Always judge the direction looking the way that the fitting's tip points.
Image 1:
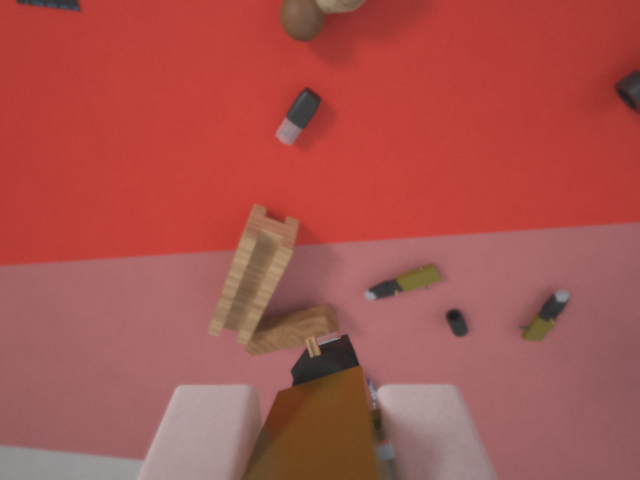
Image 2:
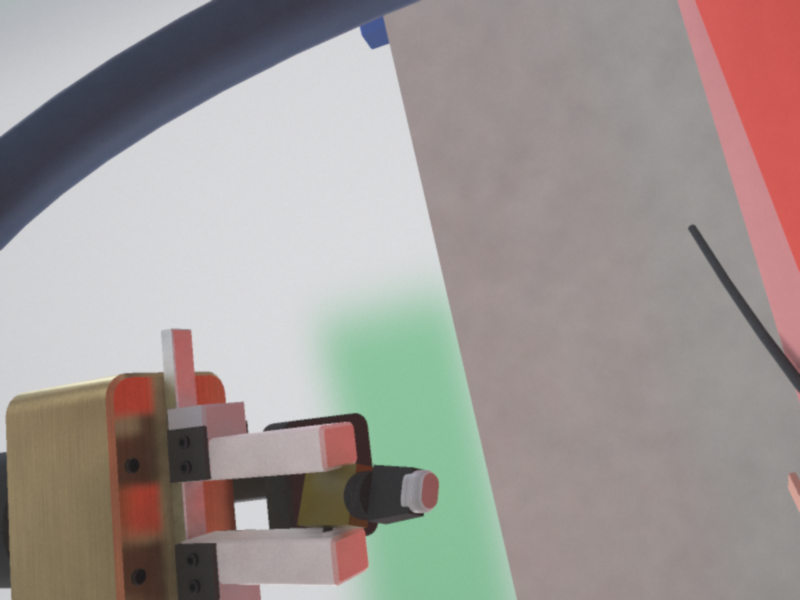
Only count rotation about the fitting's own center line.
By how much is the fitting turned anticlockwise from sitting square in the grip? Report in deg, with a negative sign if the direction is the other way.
18.8
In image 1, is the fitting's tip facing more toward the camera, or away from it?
away
